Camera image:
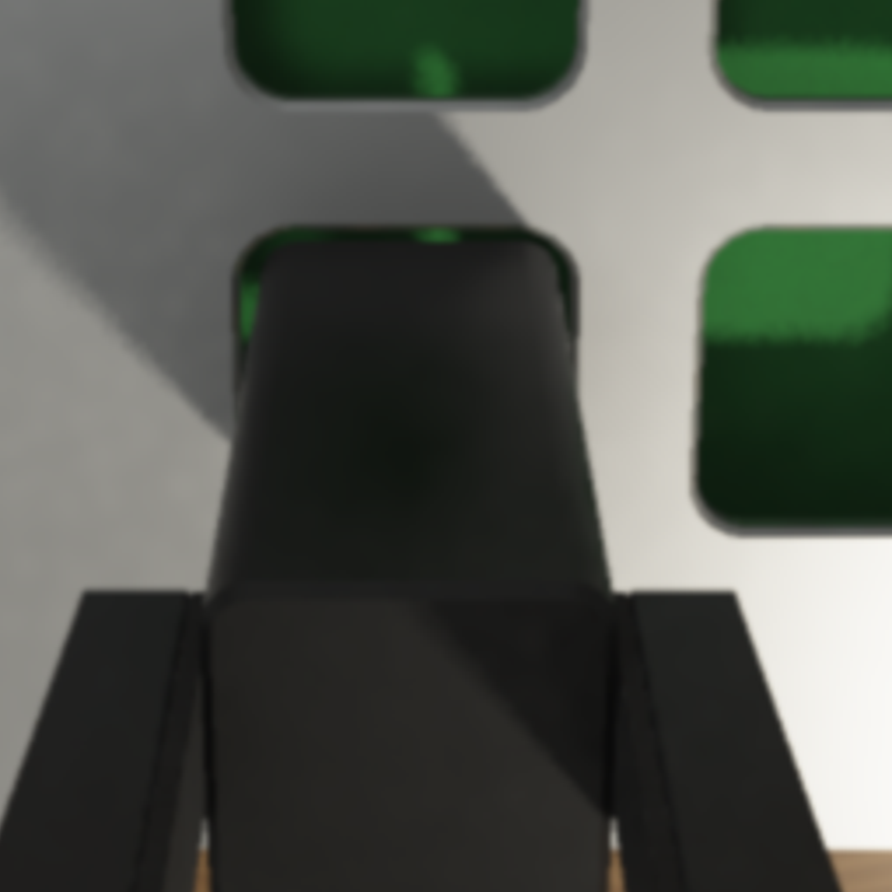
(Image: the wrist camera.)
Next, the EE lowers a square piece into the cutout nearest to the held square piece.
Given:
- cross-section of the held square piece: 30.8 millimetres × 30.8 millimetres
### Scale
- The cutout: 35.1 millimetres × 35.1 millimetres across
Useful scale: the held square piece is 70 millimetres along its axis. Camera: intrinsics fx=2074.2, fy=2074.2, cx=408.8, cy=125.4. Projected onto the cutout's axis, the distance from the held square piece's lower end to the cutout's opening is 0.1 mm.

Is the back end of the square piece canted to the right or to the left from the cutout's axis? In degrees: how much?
0 degrees
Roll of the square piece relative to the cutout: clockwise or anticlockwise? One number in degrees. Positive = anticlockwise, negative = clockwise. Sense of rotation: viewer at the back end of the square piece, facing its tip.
0
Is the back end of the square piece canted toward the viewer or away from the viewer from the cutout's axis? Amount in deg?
0 degrees
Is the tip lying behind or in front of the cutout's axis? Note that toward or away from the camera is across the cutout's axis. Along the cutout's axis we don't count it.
In front
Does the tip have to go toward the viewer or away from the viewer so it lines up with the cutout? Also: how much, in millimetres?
2 mm away
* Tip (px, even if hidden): [409, 372]
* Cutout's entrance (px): [405, 385]
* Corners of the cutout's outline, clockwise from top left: [236, 231], [574, 231], [566, 532], [245, 532]
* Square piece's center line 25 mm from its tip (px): [409, 484]
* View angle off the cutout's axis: 25 degrees
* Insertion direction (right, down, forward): [0.00, -0.31, 0.95]
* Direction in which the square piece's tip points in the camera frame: [0.00, -0.31, 0.95]
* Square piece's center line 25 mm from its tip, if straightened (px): [409, 484]
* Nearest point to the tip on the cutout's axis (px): [405, 386]
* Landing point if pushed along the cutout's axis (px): [409, 372]
